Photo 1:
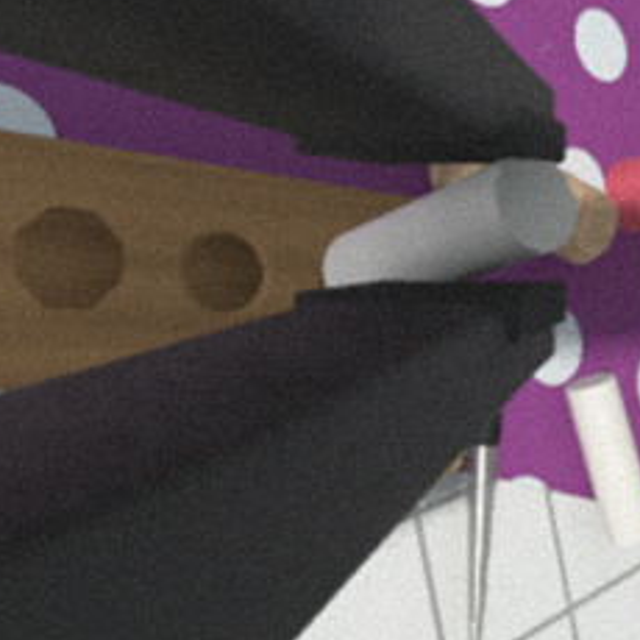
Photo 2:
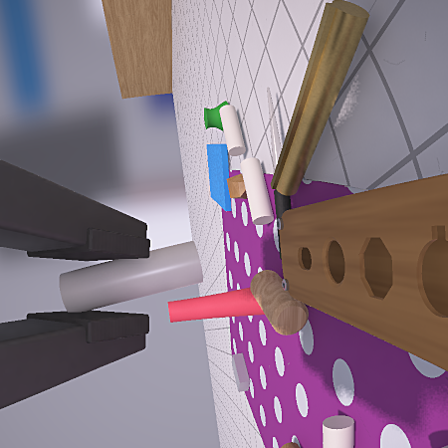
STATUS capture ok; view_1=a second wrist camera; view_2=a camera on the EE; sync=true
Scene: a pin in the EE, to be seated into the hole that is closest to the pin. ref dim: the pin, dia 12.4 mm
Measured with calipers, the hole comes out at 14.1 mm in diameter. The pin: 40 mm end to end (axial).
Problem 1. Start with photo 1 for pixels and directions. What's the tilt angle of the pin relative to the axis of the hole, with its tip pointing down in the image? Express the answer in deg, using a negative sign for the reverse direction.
7
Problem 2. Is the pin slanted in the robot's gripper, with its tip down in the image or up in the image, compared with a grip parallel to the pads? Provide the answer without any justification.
down
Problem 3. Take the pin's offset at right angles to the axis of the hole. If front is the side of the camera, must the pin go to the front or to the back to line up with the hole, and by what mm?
To the back, 2.7 mm.
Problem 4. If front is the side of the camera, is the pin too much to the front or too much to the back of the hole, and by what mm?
Too much to the front, 2.7 mm.
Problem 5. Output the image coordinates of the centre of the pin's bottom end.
(363, 273)
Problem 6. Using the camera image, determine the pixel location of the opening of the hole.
(227, 271)
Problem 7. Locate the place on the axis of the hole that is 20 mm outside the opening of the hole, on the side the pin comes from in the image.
(288, 258)
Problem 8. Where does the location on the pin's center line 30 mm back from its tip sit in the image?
(488, 221)
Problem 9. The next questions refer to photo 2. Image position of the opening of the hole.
(332, 262)
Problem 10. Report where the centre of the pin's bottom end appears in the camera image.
(197, 261)
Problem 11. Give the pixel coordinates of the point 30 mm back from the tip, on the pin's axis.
(97, 286)
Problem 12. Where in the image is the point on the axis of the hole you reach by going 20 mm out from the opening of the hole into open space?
(274, 268)
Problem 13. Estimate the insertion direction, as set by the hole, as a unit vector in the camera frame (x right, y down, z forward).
[0.99, -0.13, 0.08]
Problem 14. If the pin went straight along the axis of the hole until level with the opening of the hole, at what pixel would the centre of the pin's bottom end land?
(333, 246)
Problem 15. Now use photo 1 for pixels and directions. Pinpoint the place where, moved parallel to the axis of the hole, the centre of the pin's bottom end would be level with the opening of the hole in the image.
(218, 300)
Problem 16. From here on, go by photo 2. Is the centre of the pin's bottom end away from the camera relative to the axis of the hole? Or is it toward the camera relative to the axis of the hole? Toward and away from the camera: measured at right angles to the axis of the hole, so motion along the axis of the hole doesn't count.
toward
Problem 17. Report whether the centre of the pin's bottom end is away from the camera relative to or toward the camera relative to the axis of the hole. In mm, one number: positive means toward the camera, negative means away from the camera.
1.8
